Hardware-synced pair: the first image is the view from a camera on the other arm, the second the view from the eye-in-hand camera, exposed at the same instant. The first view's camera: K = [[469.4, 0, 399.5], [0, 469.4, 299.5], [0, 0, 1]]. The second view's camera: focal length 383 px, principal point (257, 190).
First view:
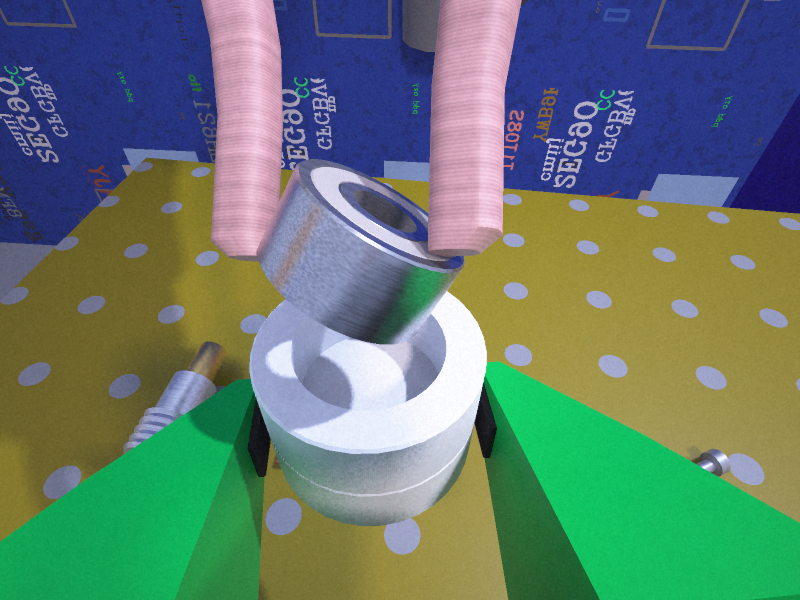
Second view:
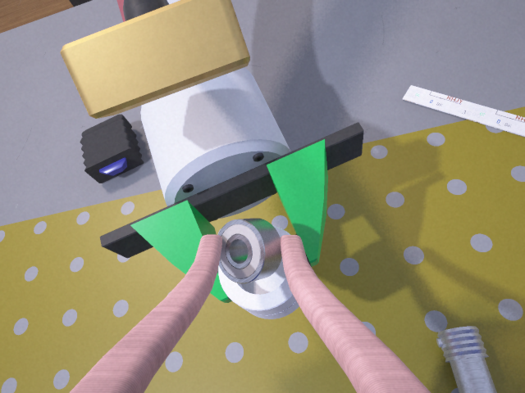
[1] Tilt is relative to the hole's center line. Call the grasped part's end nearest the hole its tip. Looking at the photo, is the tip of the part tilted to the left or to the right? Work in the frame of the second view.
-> To the right.

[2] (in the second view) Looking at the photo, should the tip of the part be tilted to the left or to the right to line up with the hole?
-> To the left.

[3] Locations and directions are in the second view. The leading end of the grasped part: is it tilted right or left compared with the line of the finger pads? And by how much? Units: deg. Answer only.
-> Right, 38°

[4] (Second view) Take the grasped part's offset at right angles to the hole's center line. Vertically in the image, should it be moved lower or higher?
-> Lower

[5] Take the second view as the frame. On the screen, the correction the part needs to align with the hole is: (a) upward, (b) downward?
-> (b) downward

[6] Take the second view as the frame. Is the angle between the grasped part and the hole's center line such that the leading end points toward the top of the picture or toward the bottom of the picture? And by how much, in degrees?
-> Up, 20°
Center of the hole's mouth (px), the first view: (369, 344)
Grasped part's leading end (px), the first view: (343, 282)
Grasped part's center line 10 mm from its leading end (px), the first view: (382, 216)
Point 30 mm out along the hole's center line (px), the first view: (358, 157)
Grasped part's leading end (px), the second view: (257, 248)
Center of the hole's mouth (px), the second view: (260, 265)
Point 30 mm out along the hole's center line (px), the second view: (240, 241)
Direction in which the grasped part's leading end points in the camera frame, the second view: [0.60, 0.02, 0.80]
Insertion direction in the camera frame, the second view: [0.22, 0.44, 0.87]
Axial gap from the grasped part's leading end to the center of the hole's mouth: 14 mm
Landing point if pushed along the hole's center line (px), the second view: (264, 258)
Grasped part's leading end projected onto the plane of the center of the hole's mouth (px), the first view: (351, 353)
